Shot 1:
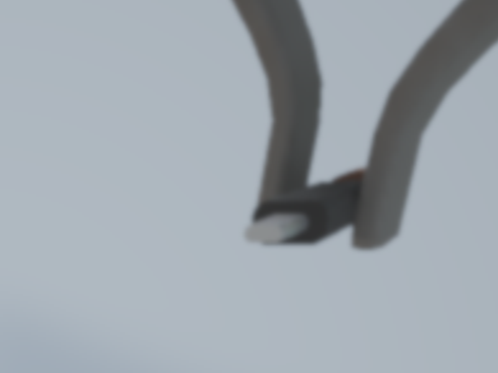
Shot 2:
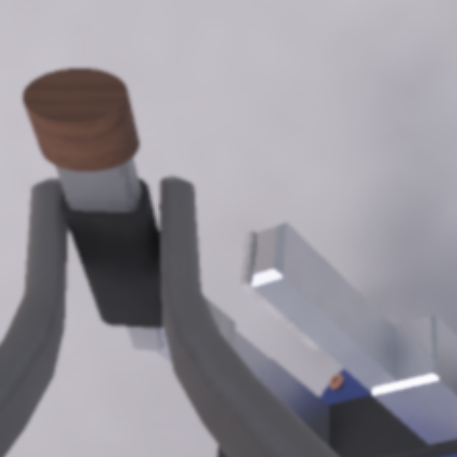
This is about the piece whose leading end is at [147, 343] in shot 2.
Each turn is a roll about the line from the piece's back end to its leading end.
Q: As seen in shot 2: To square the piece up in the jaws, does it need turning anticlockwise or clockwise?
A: Anticlockwise
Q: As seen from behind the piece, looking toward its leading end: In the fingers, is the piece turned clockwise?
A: Yes
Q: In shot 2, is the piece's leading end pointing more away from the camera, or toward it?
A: Away
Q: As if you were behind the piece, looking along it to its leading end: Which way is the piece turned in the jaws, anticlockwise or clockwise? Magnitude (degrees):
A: 10 degrees clockwise
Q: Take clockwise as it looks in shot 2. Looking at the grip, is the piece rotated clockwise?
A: Yes
